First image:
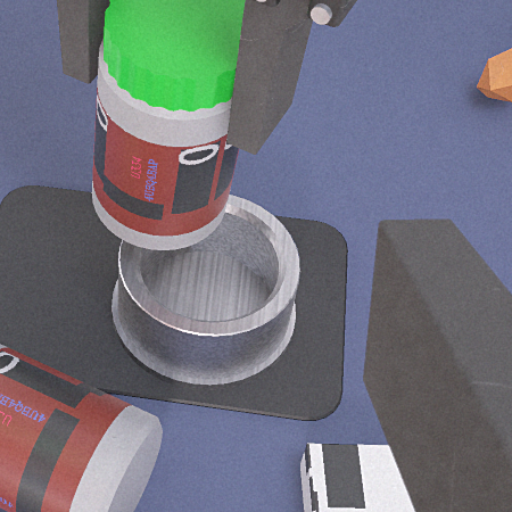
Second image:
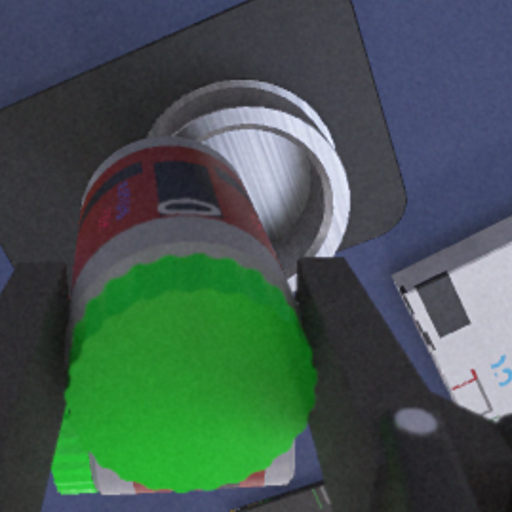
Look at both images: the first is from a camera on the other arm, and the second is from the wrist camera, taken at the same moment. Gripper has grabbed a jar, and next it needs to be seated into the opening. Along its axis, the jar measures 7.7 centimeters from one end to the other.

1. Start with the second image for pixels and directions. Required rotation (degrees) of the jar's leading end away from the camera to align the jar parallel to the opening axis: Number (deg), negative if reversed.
3
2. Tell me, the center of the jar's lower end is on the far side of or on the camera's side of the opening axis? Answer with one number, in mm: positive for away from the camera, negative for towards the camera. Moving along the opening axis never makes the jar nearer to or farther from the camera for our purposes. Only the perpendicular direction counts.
-6
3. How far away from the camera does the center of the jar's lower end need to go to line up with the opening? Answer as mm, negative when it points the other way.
6
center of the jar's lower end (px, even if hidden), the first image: (159, 198)
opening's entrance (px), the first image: (209, 259)
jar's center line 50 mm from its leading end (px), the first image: (173, 91)
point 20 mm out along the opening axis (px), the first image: (214, 219)
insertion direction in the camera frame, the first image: [-0.02, 0.60, 0.80]
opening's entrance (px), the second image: (244, 212)
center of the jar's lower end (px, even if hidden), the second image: (165, 215)
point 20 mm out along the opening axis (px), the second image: (251, 240)
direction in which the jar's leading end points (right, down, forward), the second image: [-0.09, -0.48, 0.87]
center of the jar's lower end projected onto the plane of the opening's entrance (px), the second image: (166, 199)
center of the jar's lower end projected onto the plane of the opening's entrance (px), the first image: (157, 223)
